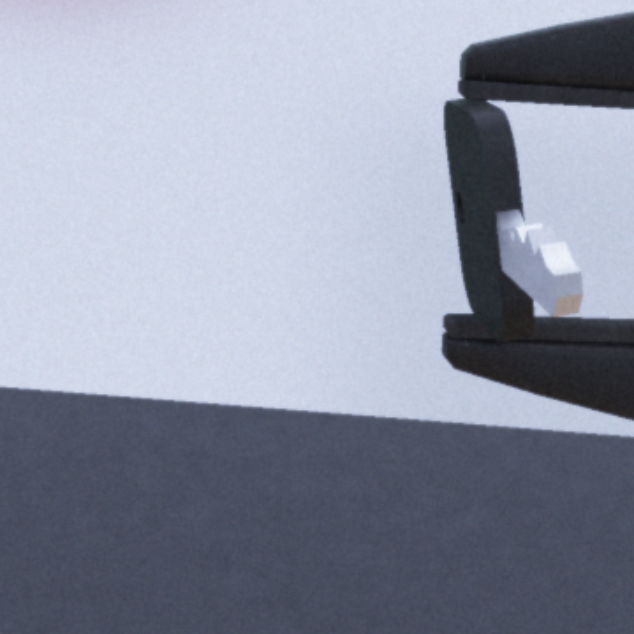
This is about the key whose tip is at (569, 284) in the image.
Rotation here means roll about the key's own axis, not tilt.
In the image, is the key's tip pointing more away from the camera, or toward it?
Toward
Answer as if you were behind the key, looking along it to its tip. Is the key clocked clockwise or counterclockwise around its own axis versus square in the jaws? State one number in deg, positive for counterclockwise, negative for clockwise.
-11
